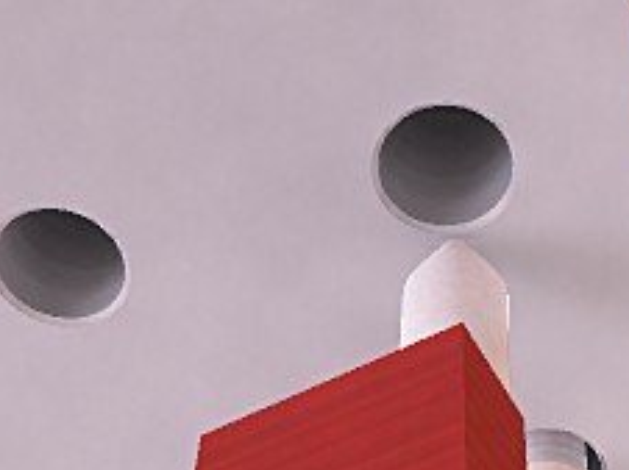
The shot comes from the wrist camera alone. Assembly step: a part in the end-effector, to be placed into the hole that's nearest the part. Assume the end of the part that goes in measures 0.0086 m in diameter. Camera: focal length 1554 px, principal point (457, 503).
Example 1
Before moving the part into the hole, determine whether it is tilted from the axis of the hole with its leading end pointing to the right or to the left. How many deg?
1° right
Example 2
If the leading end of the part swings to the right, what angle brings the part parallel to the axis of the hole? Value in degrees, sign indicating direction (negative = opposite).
-1
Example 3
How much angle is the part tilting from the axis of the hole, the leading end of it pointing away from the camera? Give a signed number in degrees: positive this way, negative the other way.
1
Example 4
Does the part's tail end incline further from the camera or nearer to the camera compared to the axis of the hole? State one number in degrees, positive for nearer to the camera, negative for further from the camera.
1
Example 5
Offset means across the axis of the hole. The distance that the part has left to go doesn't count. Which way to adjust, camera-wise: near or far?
Near.
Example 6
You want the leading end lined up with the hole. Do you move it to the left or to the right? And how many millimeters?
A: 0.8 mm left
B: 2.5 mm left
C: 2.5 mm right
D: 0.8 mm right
A
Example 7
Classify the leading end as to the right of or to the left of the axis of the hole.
right
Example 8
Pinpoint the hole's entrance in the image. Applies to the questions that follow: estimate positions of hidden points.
(445, 170)
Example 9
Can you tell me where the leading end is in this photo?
(455, 249)
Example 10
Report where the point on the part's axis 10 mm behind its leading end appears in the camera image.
(454, 314)
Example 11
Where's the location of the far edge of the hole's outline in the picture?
(445, 228)
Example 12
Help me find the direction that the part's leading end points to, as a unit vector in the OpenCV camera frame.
[0.00, -0.65, 0.76]
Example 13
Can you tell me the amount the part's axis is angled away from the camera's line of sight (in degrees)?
31
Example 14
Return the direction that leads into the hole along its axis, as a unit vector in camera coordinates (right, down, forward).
[-0.01, -0.66, 0.75]
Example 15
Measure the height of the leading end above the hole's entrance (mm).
0.8
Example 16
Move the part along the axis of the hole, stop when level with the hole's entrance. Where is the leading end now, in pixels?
(455, 244)
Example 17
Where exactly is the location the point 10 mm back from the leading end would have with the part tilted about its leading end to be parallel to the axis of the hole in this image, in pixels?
(456, 316)
